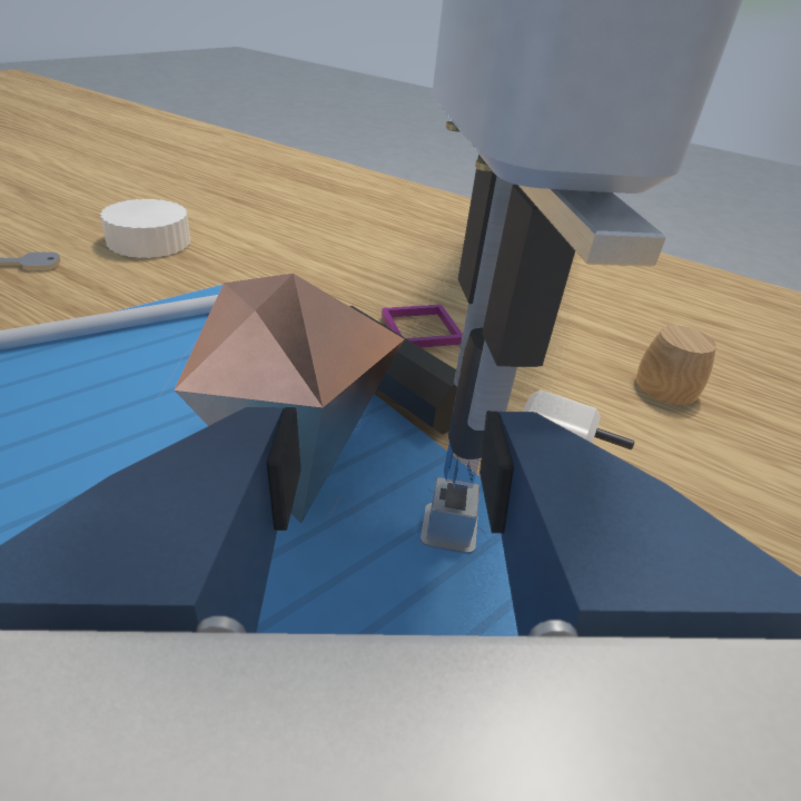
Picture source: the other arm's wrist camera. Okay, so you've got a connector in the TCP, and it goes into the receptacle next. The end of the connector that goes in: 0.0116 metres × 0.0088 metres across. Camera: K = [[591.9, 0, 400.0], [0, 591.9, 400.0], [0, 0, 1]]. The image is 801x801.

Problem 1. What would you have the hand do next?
Roll the connector 16° clockwise, as seen from its upper end. Move the connector 2.4 mm towards the camera. Then push it straight in.

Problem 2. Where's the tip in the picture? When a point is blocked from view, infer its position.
(459, 476)

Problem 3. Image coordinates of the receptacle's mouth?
(456, 496)

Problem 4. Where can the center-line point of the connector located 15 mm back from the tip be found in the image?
(466, 444)

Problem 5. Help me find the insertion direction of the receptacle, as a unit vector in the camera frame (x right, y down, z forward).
[-0.09, 0.79, 0.60]

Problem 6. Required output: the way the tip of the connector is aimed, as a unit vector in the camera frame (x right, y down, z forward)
[-0.09, 0.79, 0.60]

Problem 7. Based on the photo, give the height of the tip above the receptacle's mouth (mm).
7.3 mm

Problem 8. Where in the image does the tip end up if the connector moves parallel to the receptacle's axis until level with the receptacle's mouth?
(456, 491)

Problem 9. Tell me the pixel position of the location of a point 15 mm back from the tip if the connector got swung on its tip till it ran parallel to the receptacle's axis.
(466, 444)

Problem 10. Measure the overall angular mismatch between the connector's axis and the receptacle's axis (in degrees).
0°
